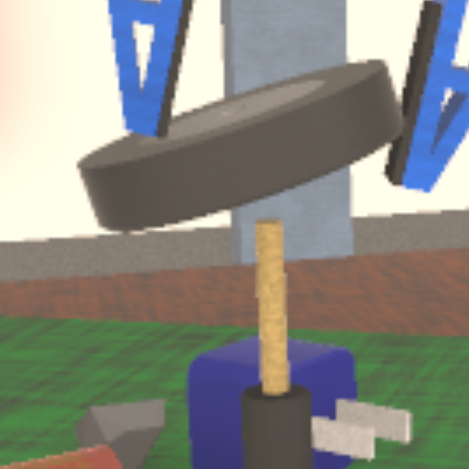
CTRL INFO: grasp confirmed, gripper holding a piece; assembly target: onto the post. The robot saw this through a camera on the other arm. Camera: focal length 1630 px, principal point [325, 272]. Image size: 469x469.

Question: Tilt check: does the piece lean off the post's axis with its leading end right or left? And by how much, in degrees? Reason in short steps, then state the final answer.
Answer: Leading end at [253, 176]
10 mm back along its center line: [232, 114]
If it were straight, that would be at [250, 111]
The difference has a component of 18.2 px left
At about 6.58 px/mm, that's 18.2 / 6.58 = 2.8 mm
Its rear end leans asin(2.8 / 10) = 16° that way, so its leading end points right
So: 16° right
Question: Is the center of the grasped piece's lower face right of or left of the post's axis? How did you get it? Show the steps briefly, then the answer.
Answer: Leading end at [253, 176], post at [268, 220]
Gap along the axis ≈ 6.8 mm
Pushed straight on, it lands at [254, 219]
Its miss has a component of 13.7 px left
Scale that way ≈ 6.5 px/mm
Offset = 13.7 / 6.5 = 2.1 mm
So: left
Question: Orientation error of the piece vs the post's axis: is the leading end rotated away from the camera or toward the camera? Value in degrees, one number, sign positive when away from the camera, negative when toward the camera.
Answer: 0
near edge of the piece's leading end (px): [253, 203]
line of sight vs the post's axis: 80°
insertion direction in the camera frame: [0.03, 0.98, 0.21]
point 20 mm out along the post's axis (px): [263, 90]
